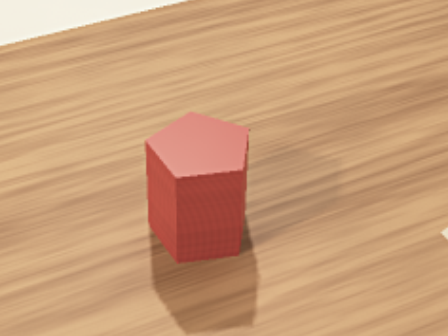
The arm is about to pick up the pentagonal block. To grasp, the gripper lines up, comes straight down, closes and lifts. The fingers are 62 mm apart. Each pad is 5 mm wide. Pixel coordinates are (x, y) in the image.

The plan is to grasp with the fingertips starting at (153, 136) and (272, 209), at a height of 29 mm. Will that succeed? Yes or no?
Yes
